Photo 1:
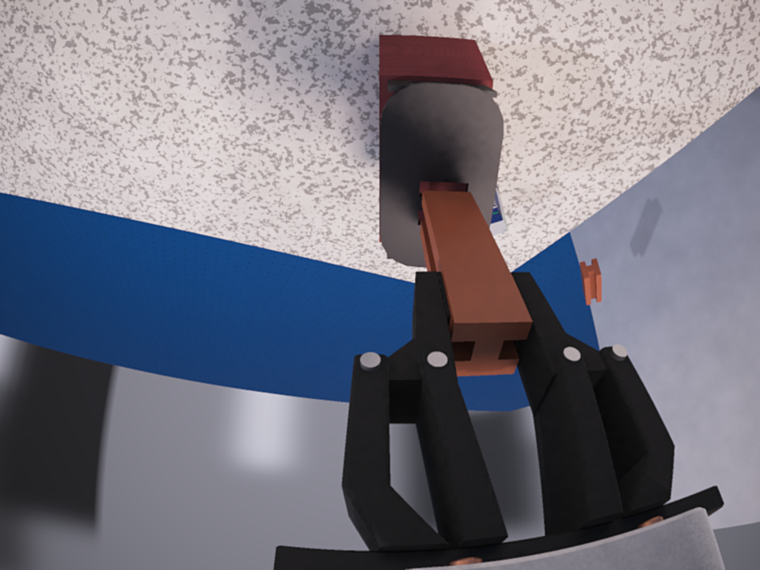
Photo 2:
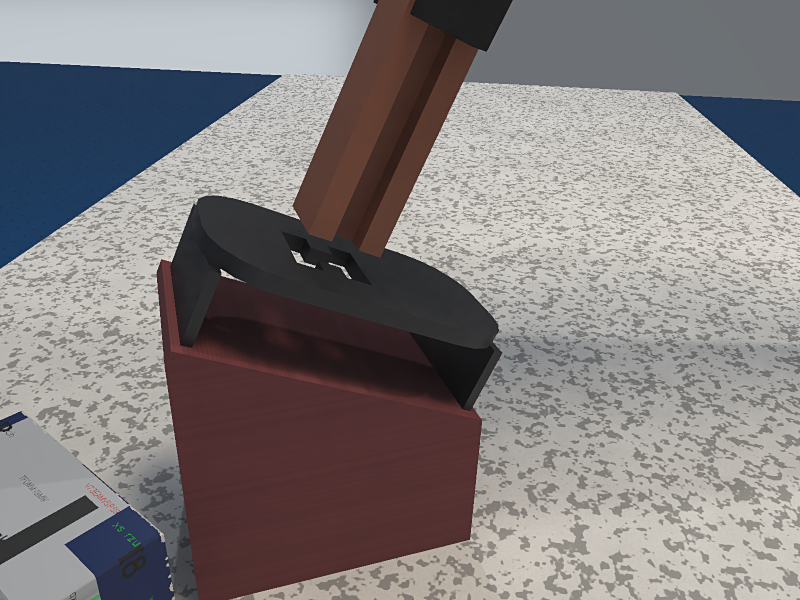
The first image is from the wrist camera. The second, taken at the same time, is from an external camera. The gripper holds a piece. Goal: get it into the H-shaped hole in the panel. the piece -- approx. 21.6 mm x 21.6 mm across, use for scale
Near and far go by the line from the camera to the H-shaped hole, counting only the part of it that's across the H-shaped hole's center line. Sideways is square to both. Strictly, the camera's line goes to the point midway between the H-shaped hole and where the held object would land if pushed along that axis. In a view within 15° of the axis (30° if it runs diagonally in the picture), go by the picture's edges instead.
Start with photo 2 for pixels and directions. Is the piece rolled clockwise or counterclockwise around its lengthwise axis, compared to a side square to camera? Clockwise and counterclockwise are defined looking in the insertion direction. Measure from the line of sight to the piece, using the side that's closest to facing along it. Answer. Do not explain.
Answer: counterclockwise
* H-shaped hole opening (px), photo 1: (442, 204)
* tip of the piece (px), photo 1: (444, 213)
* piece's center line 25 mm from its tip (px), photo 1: (454, 241)
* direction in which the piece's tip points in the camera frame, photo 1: [0.00, -0.62, 0.78]
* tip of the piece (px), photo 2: (335, 231)
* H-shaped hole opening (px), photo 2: (325, 257)
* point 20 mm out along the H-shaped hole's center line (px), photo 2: (353, 193)
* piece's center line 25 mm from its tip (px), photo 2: (371, 149)
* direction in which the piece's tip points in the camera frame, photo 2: [-0.42, 0.86, 0.29]
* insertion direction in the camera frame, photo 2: [-0.42, 0.86, 0.29]
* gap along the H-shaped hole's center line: 8.2 mm
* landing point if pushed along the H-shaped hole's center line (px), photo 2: (323, 256)
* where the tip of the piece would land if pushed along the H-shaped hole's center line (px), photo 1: (442, 205)

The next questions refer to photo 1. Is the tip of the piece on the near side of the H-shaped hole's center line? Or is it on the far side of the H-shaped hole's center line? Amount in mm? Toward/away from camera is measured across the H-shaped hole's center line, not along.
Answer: 0.4 mm to the far side
